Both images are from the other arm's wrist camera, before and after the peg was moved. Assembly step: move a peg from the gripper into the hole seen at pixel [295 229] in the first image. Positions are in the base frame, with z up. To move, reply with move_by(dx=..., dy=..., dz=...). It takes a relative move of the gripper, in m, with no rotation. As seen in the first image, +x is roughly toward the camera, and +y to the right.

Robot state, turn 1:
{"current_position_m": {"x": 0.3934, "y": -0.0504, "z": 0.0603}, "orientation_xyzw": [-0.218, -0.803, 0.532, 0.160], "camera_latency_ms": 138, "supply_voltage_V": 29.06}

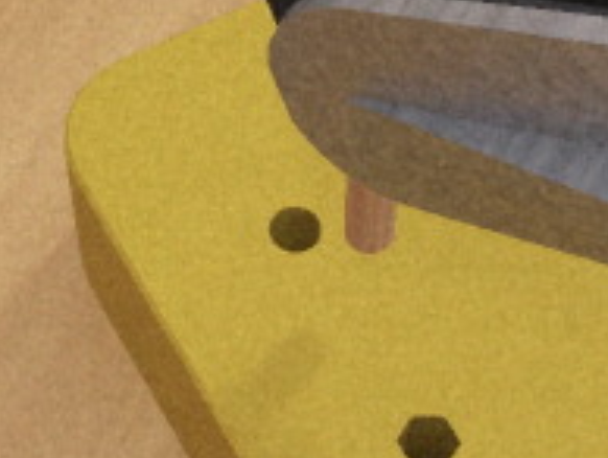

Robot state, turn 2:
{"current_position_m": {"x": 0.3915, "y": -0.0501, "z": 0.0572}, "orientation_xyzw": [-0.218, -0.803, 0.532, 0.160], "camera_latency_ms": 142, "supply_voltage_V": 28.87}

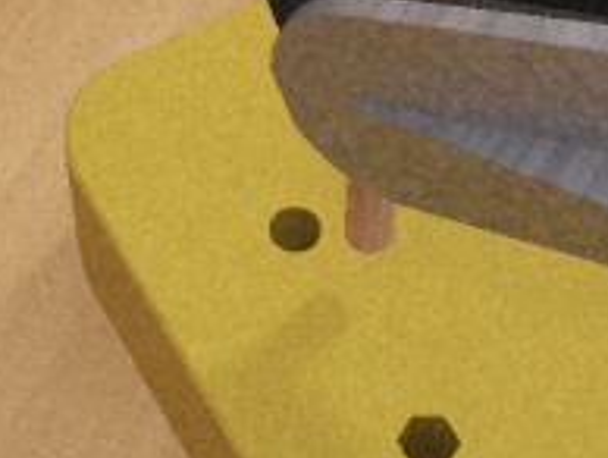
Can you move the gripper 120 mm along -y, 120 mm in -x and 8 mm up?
move_by(dx=-0.1200, dy=-0.1200, dz=0.0080)
